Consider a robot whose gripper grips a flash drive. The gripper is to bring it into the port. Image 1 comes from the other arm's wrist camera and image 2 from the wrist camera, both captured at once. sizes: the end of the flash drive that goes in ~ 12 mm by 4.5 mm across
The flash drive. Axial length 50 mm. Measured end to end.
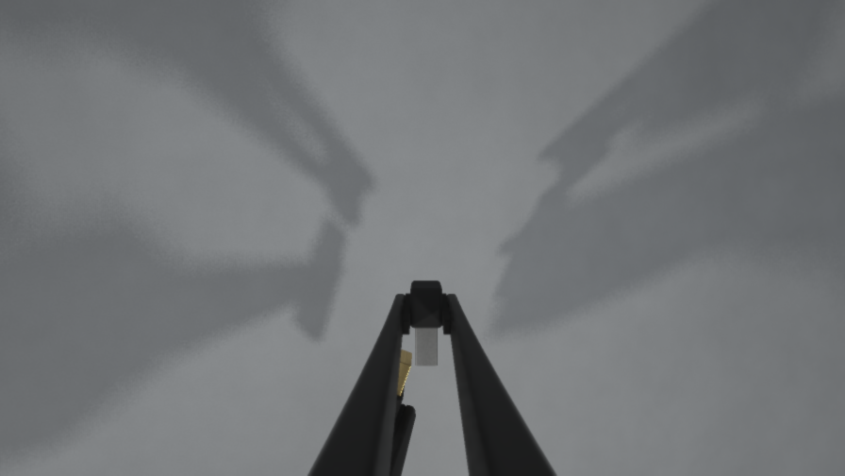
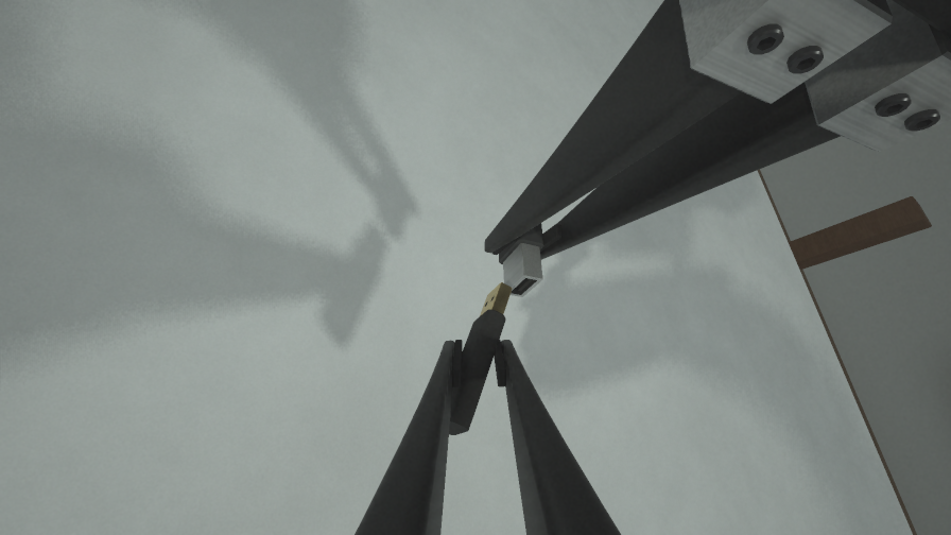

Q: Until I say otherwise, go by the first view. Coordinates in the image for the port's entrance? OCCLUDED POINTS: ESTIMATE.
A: [426, 357]
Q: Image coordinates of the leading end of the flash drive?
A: [406, 357]
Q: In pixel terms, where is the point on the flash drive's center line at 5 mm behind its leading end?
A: [401, 369]
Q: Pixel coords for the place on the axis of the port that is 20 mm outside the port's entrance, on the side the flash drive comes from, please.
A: [426, 413]
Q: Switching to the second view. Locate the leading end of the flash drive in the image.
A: [499, 291]
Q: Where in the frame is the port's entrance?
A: [523, 286]
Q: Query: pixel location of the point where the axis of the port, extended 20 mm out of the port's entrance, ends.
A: [527, 340]
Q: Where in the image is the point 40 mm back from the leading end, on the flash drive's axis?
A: [461, 397]
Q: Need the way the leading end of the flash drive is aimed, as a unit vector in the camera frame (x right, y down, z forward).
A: [0.32, -0.77, 0.55]
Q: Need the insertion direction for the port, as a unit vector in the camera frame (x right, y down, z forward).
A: [-0.01, -0.87, 0.50]
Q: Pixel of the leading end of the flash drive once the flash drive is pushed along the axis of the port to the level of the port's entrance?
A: [499, 288]
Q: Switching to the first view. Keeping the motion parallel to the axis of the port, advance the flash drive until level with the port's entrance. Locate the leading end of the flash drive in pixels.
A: [406, 354]
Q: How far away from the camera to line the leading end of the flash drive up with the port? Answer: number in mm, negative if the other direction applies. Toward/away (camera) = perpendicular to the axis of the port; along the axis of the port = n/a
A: -4.3
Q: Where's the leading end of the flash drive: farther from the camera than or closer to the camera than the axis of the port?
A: Farther
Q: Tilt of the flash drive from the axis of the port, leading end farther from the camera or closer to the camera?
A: Closer
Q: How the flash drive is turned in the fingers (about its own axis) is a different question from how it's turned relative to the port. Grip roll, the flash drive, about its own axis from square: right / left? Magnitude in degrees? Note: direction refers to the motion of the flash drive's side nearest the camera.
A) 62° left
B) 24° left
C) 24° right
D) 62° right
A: C
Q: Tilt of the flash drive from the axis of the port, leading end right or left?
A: Right
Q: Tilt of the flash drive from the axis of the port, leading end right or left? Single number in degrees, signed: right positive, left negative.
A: +20
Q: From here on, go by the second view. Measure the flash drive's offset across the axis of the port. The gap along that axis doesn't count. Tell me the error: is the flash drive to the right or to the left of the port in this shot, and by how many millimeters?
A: To the left, 8.3 millimeters
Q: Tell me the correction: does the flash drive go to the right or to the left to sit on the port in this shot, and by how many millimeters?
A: To the right, 8.3 millimeters
